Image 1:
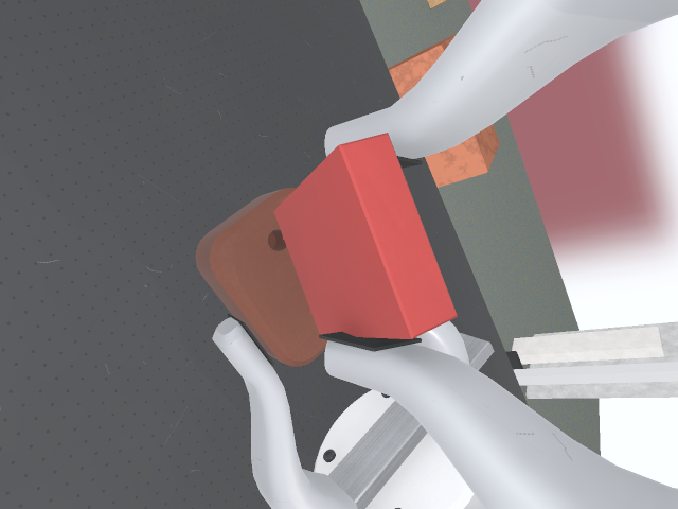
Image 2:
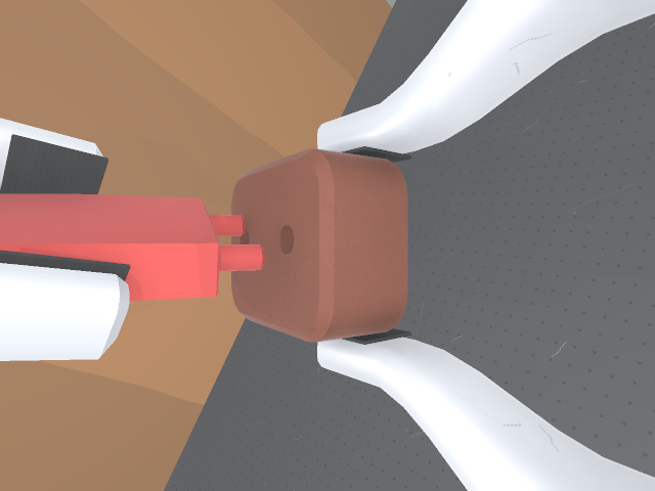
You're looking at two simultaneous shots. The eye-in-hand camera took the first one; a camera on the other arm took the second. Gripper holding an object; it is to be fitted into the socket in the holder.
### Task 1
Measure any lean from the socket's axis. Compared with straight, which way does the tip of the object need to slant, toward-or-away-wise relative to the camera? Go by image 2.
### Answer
Away from the camera
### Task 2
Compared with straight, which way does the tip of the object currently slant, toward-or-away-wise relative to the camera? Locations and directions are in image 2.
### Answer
Toward the camera
